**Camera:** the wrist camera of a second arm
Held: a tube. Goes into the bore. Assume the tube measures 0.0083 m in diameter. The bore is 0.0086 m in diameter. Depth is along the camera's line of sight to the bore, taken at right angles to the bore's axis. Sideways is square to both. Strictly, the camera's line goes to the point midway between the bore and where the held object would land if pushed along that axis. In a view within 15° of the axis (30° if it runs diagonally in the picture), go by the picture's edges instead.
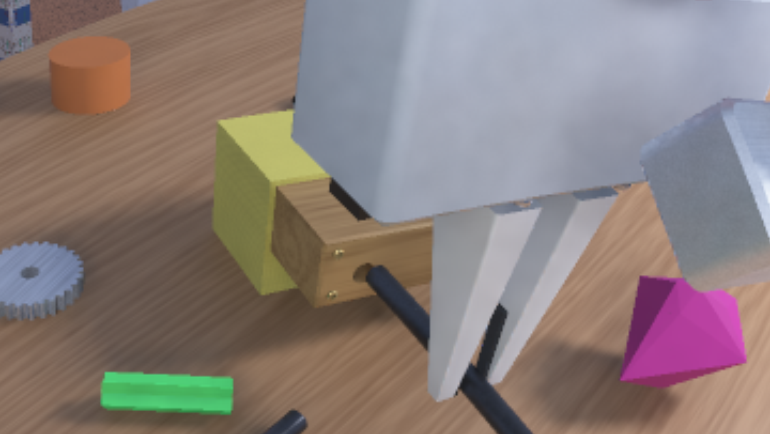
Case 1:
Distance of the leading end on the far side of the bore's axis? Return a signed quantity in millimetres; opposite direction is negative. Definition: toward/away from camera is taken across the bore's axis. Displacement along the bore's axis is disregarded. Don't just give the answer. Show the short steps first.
Leading end at (375, 275), bore at (364, 273)
Gap along the axis ≈ 7.5 mm
Pushed straight in, it lands at (365, 262)
Its miss has a component of 7.5 px towards the camera
Scale that way ≈ 1.92 px/mm
Offset = 7.5 / 1.92 = 3.9 mm
Final answer: -3.9

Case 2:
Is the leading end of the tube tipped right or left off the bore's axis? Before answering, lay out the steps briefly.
Leading end at (375, 275)
50 mm back along its center line: (459, 369)
If it were straight, that would be at (454, 370)
The difference has a component of 4.5 px right
At about 3.21 px/mm, that's 4.5 / 3.21 = 1.4 mm
Its tail end leans asin(1.4 / 50) = 2° that way, so its leading end points left
Final answer: left

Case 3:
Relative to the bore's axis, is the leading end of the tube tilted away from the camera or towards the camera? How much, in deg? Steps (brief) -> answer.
Leading end at (375, 275)
50 mm back along its center line: (459, 369)
If it were straight, that would be at (454, 370)
The difference has a component of 2.3 px away from the camera
At about 1.79 px/mm, that's 2.3 / 1.79 = 1.3 mm
Its tail end leans asin(1.3 / 50) = 1° that way, so its leading end points towards the camera
Final answer: 1° towards
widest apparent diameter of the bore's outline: 25 px
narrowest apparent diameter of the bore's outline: 16 px
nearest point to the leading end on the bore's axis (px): (374, 285)
